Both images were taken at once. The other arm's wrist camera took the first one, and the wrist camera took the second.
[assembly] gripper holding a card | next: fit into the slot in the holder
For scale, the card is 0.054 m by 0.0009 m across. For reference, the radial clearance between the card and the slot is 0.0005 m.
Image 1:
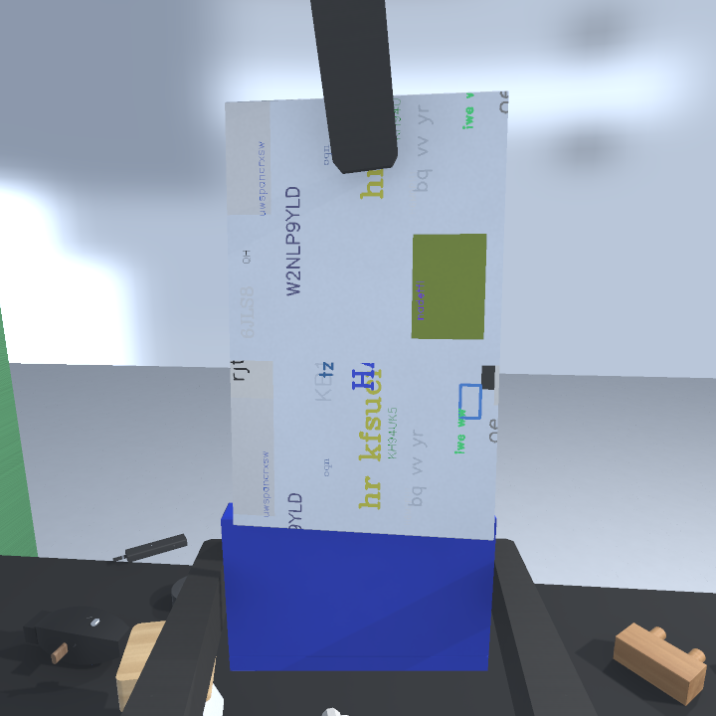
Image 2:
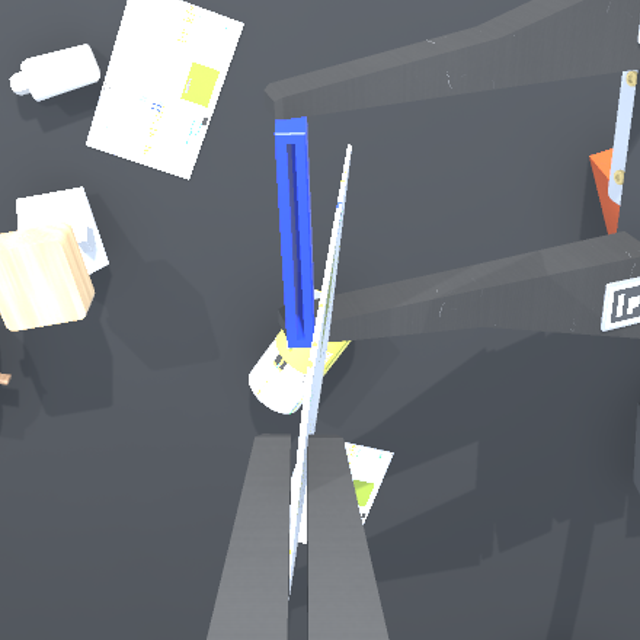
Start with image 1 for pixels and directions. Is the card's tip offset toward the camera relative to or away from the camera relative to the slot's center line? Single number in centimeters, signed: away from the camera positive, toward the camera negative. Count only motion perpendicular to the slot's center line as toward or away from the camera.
-1.0

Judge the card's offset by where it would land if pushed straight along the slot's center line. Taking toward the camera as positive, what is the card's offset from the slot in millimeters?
10 mm

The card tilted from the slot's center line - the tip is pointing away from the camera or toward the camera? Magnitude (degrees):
toward, 7 degrees

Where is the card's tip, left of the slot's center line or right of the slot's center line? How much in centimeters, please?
0.0 cm

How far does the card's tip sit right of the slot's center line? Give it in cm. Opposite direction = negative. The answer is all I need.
0.0

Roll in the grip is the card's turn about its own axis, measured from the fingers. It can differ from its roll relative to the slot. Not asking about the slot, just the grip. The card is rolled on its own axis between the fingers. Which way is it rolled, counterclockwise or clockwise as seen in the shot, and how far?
Clockwise, 5°

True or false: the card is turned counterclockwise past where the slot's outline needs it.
False

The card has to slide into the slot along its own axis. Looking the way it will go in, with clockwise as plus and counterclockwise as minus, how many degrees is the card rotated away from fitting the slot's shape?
+7°
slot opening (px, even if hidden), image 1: (358, 509)
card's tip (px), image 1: (359, 532)
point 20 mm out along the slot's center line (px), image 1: (358, 425)
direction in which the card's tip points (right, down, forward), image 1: [-0.01, 0.99, 0.11]
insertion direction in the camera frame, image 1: [0.00, 0.97, 0.23]
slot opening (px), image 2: (296, 247)
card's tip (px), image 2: (338, 246)
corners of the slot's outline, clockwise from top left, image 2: (286, 145), (295, 145), (304, 338), (296, 339)
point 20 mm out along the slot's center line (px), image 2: (295, 291)
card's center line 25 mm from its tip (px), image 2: (328, 301)
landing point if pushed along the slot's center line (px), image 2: (337, 245)
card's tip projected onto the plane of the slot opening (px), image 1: (359, 533)
